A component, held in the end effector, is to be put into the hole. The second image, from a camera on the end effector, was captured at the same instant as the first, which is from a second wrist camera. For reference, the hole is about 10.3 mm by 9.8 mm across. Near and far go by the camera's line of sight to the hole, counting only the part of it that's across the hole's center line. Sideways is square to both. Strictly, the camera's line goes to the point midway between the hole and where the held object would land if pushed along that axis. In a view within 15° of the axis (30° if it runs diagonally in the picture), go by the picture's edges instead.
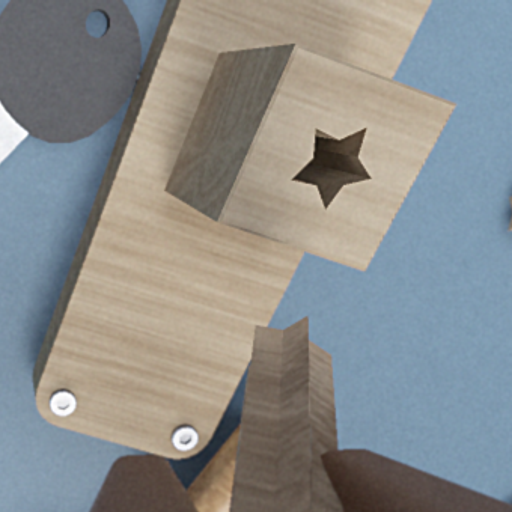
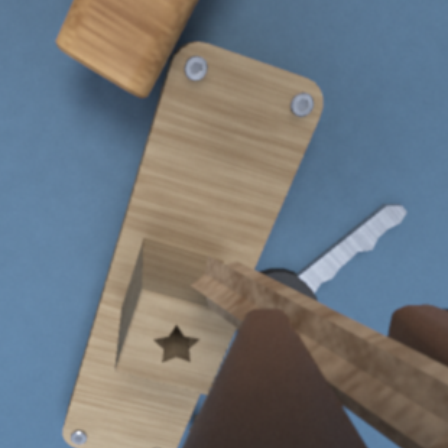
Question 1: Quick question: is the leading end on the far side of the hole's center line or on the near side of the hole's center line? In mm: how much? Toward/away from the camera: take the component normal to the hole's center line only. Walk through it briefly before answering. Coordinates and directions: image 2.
Image 2: leading end at [216, 280], hole at [176, 345]
Image 1: leading end at [286, 350], hole at [334, 165]
Let g be the gap along the axis, d the offset away from image 2's camera, and s the offset to the right in image 2
s ≈ 9.8 mm
In image 2 it looks -11.1 mm out along the axis: 0.53 g + 0.85 d - 0.07 s = -11.1
In image 1 it looks 3.1 mm out along the axis: 0.43 g - 0.34 d - 0.84 s = 3.1
Solving: g = 11.2 mm, d = -19.2 mm
So: 19.2 mm to the near side

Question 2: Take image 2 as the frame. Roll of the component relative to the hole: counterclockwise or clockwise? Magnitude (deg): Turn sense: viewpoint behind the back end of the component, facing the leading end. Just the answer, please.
19 deg counterclockwise

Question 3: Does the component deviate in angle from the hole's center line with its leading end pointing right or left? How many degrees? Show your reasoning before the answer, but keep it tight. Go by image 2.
Leading end at [216, 280]
30 mm back along its center line: [322, 345]
If it were straight, that would be at [242, 377]
The difference has a component of 85.0 px right
At about 7.83 px/mm, that's 85.0 / 7.83 = 10.9 mm
Its back end leans asin(10.9 / 30) = 21° that way, so its leading end points left
So: 21 deg left

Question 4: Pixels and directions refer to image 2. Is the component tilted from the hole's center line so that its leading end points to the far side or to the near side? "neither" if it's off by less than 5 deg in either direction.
neither

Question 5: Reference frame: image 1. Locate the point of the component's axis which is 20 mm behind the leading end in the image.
[283, 431]

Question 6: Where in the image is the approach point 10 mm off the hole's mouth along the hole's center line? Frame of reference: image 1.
[372, 174]

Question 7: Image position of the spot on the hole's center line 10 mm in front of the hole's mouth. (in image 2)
[178, 372]

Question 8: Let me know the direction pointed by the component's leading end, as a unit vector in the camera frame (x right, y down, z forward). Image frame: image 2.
[-0.35, -0.32, 0.88]

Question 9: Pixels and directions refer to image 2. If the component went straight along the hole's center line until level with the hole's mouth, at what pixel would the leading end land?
[210, 257]

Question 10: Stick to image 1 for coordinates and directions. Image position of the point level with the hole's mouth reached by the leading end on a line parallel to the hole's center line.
[256, 323]

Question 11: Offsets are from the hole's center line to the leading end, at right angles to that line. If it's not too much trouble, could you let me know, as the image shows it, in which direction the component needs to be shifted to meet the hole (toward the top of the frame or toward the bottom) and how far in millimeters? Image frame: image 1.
Toward the top of the frame, 21.4 mm
